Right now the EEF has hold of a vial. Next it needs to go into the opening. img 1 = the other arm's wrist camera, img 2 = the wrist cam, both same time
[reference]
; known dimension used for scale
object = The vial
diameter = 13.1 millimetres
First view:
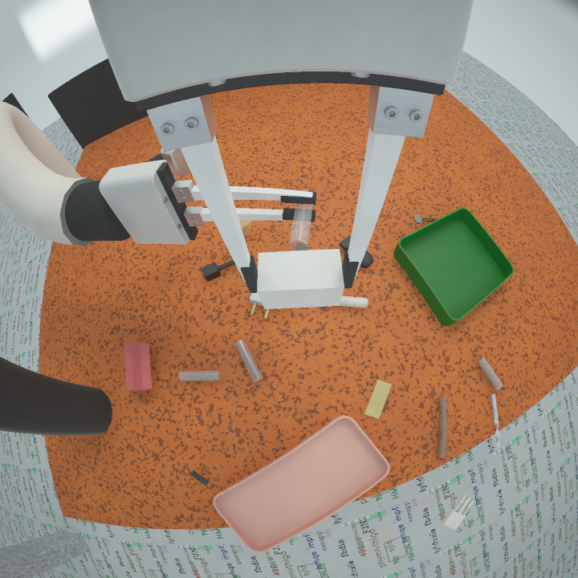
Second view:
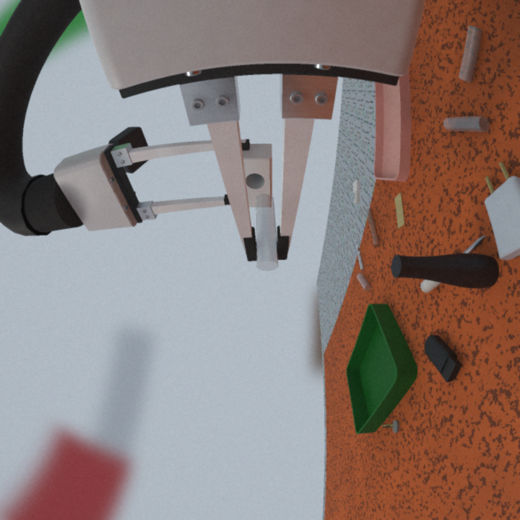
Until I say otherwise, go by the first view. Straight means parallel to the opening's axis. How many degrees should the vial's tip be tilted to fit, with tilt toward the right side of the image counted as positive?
9°

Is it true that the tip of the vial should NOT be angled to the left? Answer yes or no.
yes

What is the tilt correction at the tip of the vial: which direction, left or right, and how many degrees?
Right, 9°

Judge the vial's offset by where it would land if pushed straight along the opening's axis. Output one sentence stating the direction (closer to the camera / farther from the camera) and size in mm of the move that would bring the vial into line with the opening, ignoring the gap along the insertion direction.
Move it 8 mm closer to the camera.

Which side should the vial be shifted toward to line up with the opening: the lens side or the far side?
the lens side

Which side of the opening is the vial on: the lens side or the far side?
the far side

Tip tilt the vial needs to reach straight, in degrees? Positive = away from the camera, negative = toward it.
+5°

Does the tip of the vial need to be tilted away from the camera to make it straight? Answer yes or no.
yes

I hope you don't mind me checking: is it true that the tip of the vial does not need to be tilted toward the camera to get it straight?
Yes

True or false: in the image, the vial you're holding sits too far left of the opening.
False

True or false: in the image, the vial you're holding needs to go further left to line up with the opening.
True
